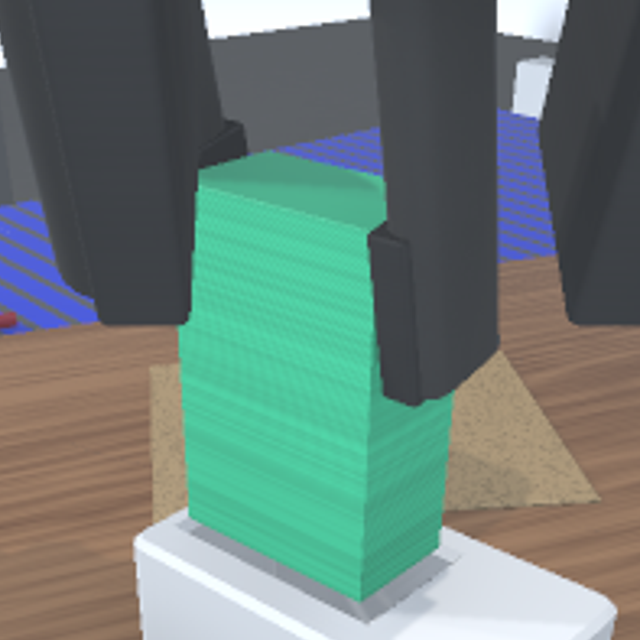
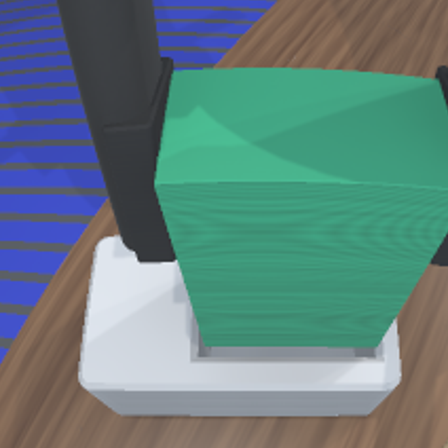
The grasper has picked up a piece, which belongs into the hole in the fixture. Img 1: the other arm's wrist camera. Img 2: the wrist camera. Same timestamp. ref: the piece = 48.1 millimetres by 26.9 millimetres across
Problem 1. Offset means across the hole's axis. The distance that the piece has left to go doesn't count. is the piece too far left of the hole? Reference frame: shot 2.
no
